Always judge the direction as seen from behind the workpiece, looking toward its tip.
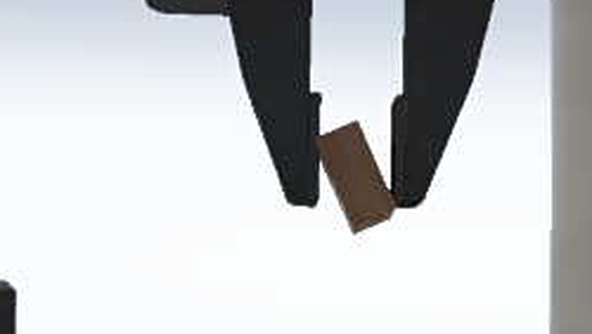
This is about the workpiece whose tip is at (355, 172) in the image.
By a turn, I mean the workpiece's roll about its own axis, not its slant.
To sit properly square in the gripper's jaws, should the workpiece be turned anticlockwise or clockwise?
anticlockwise
